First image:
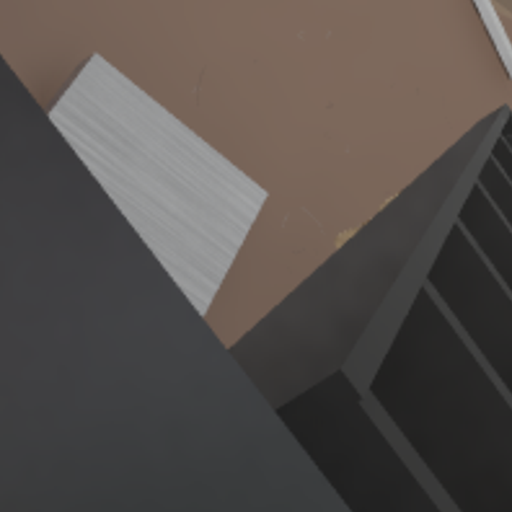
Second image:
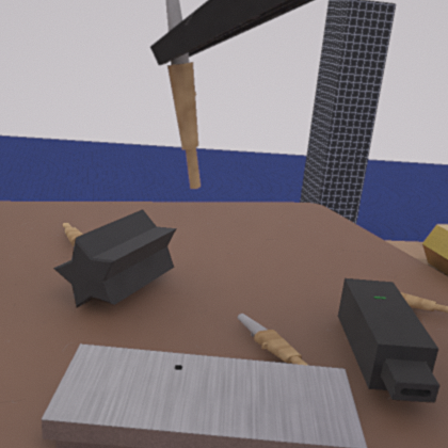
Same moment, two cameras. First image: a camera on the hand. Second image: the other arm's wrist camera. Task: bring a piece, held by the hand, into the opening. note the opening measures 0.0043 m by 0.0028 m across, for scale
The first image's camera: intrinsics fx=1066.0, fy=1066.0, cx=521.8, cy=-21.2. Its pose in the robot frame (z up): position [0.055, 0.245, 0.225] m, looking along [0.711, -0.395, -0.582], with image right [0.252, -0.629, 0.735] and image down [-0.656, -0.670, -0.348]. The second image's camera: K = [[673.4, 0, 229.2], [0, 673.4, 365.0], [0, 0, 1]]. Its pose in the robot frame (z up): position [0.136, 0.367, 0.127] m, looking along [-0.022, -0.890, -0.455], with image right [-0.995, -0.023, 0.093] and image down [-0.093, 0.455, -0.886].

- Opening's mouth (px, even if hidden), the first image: (155, 303)
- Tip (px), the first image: (342, 246)
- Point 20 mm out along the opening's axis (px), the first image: (210, 285)
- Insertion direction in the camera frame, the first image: [-0.74, 0.35, 0.58]
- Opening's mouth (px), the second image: (178, 367)
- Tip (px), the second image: (195, 187)
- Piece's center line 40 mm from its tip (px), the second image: (177, 40)
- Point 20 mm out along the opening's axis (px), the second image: (182, 313)
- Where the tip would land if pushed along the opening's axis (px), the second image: (182, 368)
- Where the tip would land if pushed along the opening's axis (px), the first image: (149, 307)
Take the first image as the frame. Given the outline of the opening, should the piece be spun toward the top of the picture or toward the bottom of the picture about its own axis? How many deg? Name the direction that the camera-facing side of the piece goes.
Hard to tell from this view: probably between 1.0 degrees down and 29.0 degrees down. A closer look or another angle would help.
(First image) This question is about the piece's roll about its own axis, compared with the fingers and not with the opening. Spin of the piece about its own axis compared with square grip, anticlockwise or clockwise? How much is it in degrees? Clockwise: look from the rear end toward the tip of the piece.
Can't tell exactly from this view: probably between 8.0 degrees clockwise and 20.0 degrees anticlockwise. I'd look again from closer, or from another side.
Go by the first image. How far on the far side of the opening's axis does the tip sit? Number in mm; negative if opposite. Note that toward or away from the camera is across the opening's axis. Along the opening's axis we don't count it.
-1.6
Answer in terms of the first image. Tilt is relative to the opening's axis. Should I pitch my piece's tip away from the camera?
Yes.
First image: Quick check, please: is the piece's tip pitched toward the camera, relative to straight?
Yes
